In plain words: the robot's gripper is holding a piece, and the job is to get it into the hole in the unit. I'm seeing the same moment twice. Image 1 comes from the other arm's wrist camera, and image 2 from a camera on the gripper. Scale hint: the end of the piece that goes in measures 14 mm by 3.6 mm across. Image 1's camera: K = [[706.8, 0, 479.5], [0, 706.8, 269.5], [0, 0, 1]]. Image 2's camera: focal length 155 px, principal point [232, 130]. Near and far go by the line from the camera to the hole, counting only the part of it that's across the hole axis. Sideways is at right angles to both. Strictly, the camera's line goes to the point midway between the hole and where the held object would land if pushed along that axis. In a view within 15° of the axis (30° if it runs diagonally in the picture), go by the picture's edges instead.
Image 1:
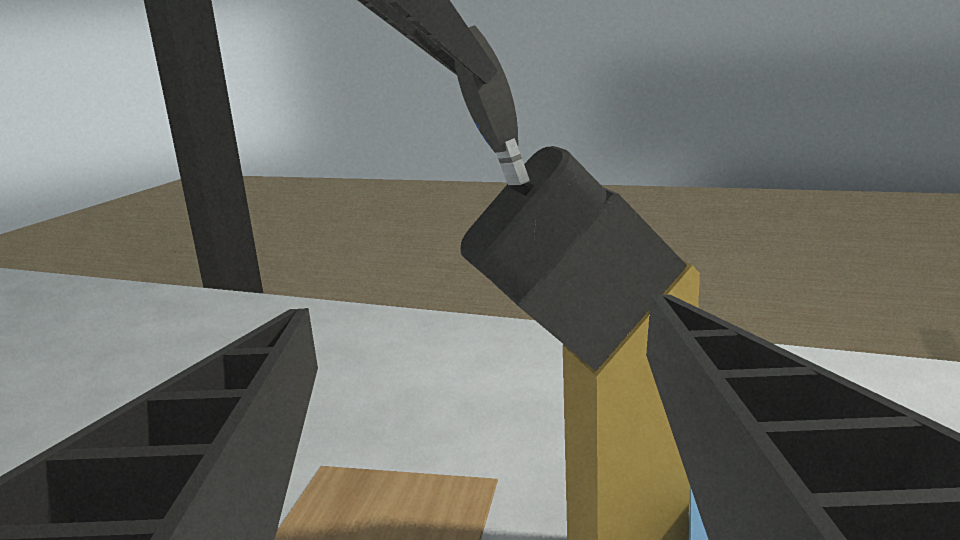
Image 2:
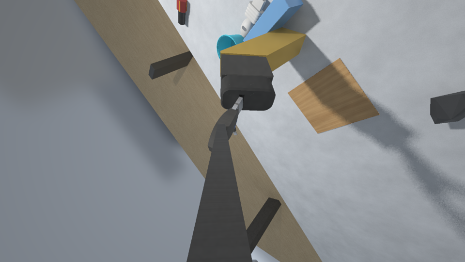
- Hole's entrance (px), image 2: [241, 101]
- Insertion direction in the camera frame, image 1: [0.68, 0.58, 0.44]
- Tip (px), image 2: [241, 102]
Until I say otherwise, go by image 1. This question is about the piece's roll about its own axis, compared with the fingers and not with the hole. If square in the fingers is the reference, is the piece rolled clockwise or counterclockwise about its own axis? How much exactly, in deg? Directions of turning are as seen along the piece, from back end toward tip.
Counterclockwise, 1°
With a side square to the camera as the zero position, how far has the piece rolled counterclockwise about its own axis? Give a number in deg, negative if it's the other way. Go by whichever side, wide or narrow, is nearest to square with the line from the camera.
+19
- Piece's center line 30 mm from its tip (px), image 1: [489, 101]
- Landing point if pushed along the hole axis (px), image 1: [522, 186]
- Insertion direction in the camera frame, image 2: [-0.03, -0.76, 0.65]
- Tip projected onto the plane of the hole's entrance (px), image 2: [241, 100]
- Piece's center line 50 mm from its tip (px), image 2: [214, 144]
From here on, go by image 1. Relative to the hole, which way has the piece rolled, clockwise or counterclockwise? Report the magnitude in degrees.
Counterclockwise, 4°
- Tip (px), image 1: [518, 183]
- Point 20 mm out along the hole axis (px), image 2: [242, 115]
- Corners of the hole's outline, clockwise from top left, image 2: [239, 94], [244, 94], [242, 107], [237, 107]
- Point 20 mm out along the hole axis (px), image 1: [483, 149]
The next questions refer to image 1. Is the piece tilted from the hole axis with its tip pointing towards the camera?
Yes
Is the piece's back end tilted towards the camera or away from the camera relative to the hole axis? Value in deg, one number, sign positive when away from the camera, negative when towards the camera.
+16
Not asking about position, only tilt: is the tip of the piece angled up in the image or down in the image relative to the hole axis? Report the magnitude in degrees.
Down, 26°
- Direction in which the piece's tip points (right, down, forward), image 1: [0.35, 0.91, 0.22]
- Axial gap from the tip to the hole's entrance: 2.0 mm
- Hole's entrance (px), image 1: [521, 186]
